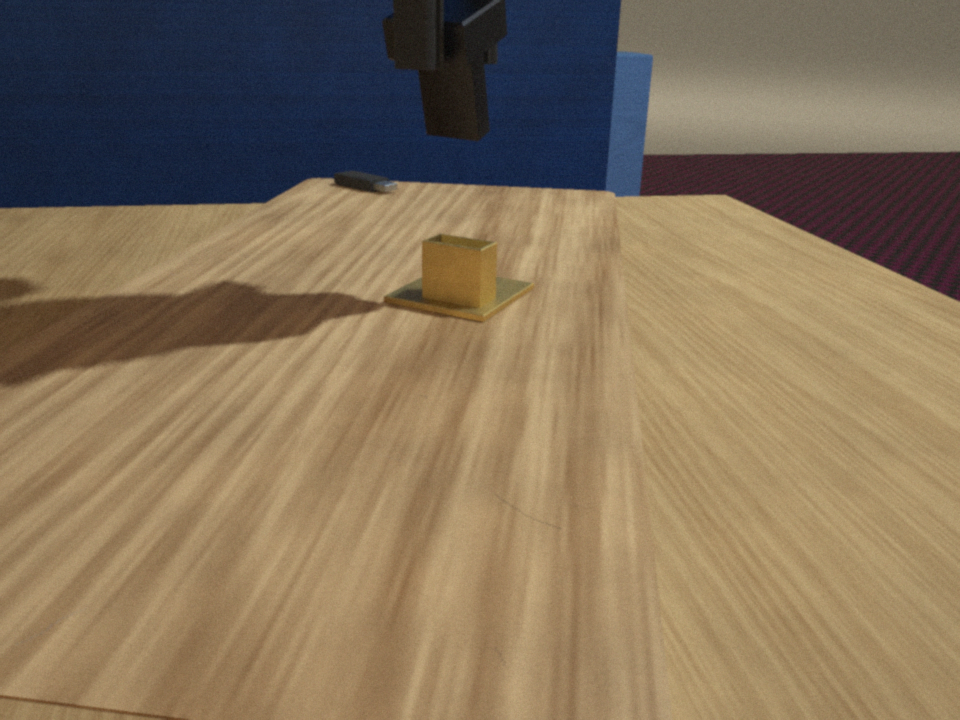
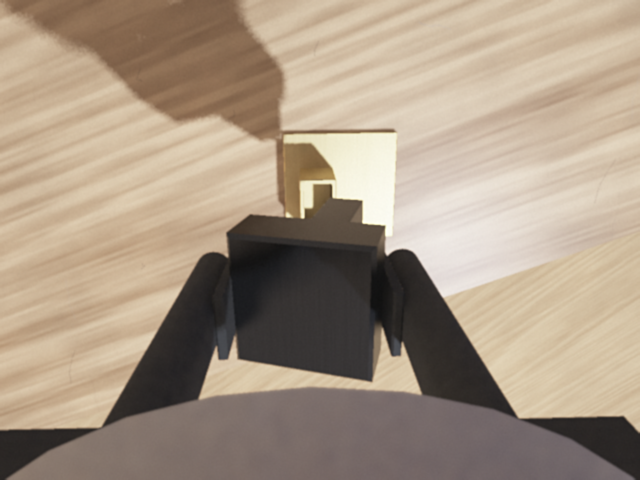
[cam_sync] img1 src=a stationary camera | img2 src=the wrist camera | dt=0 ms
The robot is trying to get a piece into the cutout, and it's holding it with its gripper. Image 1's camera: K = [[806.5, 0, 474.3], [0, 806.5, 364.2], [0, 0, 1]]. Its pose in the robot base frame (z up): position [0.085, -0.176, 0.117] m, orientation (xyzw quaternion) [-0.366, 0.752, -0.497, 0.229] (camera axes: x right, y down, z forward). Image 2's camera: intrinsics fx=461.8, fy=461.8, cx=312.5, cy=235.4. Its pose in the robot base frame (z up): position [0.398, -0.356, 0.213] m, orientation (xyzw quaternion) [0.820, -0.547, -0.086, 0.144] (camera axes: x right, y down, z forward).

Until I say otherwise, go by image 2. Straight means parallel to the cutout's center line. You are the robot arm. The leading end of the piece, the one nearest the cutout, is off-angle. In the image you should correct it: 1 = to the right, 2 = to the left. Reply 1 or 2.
2
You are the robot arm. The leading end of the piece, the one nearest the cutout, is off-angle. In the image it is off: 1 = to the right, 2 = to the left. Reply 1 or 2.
1
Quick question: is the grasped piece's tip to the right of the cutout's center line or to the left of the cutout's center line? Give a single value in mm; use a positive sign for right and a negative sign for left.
8.6
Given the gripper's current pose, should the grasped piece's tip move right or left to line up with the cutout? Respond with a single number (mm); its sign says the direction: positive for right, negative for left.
-8.6
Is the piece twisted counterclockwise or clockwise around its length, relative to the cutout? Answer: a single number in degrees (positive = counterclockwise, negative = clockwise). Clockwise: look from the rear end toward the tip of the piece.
0
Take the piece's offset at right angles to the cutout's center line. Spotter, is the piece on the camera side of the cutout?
Yes
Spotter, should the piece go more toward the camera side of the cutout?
No
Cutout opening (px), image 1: (459, 241)
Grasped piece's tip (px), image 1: (458, 132)
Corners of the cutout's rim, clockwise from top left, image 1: (426, 240), (440, 234), (492, 242), (479, 248)
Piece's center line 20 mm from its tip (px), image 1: (452, 84)
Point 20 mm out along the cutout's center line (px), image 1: (460, 194)
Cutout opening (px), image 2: (318, 213)
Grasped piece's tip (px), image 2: (345, 234)
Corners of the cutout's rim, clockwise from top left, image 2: (303, 183), (332, 183), (332, 241), (304, 242)
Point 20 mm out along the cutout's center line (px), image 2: (319, 228)
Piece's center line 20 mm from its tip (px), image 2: (330, 259)
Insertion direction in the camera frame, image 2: [-0.02, -0.33, 0.94]
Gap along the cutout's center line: 43.5 mm
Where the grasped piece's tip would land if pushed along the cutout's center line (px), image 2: (337, 200)
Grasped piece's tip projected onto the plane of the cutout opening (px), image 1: (457, 235)
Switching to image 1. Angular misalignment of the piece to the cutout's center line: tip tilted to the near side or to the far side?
Far side
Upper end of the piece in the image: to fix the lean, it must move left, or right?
right
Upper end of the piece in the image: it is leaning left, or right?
left
